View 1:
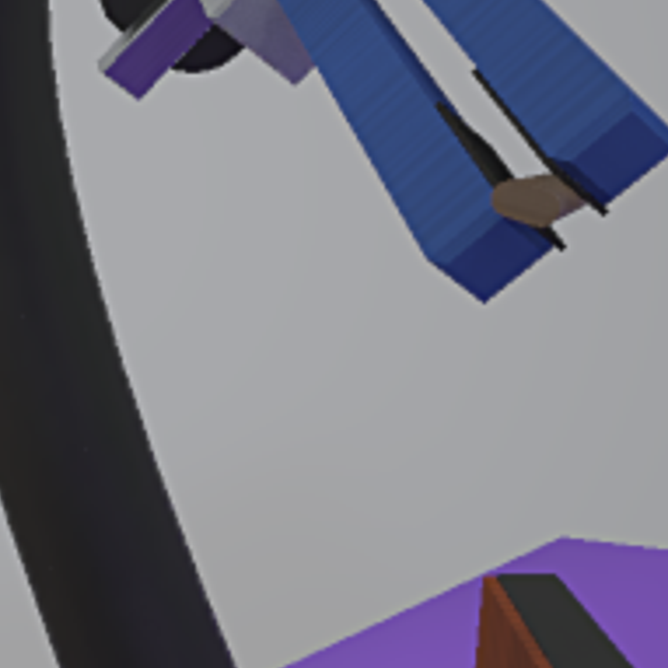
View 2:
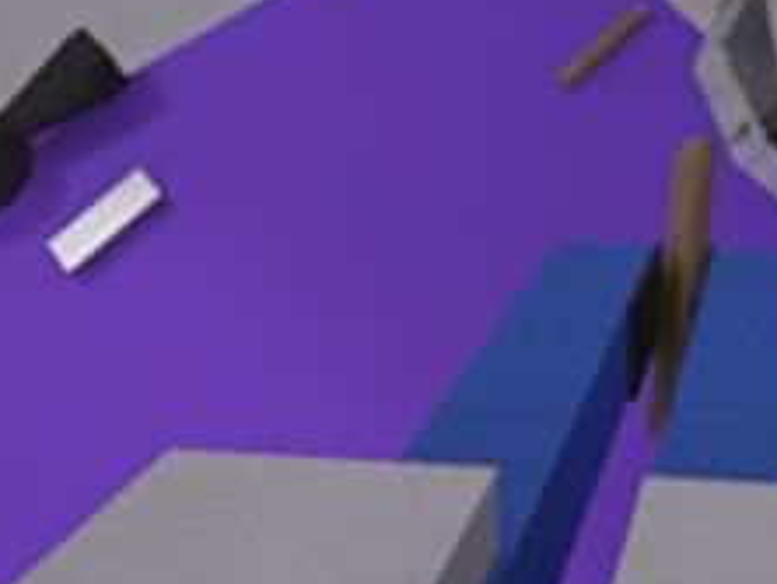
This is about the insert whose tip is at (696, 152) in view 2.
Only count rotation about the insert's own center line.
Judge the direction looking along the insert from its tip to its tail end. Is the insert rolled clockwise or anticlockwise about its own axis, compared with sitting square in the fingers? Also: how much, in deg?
30° anticlockwise
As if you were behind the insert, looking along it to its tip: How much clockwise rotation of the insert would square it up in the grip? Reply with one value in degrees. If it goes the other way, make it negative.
-30
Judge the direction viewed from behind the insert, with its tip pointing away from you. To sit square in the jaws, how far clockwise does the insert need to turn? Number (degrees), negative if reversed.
-30
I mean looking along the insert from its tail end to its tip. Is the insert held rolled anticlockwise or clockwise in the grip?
Clockwise
